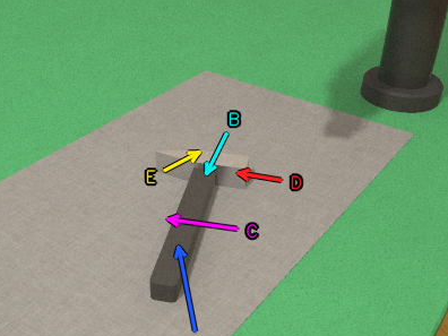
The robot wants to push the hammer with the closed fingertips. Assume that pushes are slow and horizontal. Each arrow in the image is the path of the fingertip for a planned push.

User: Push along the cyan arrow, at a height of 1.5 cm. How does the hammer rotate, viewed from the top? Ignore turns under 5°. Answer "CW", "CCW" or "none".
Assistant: none
